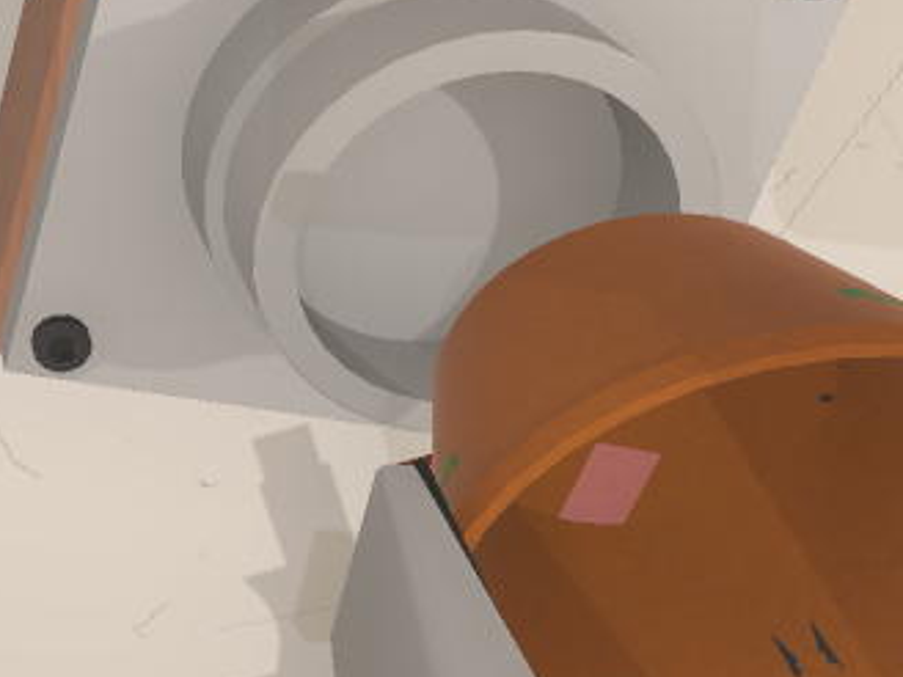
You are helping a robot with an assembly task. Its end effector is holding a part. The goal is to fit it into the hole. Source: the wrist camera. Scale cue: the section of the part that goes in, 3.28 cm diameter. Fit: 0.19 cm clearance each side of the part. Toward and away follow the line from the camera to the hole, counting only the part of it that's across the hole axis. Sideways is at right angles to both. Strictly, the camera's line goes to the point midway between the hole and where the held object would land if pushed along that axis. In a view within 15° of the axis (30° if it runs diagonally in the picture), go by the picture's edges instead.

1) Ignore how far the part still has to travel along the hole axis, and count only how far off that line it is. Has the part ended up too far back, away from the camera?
Yes

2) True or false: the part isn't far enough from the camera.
False

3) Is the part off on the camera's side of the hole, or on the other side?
the other side

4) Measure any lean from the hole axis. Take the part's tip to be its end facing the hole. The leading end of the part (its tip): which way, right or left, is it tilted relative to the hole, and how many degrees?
Right, 6.0°

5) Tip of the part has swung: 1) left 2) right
2

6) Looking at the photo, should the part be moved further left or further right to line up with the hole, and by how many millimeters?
Further left, 2.5 mm
